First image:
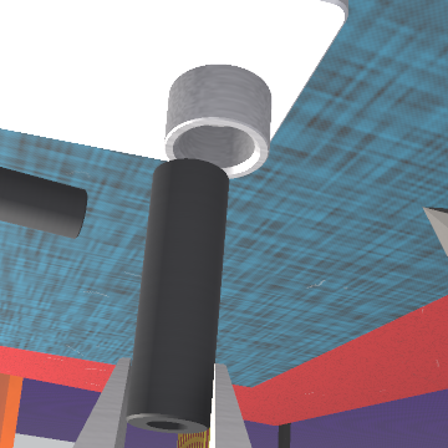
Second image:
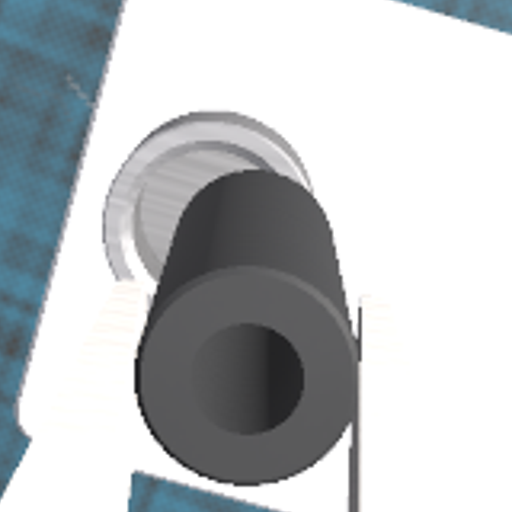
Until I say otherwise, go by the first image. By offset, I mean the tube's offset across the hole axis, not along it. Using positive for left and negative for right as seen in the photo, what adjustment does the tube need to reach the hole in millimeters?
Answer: -6 mm
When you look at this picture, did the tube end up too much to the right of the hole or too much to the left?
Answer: left
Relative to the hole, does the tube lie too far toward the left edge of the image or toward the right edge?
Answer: It lies too far toward the left edge.
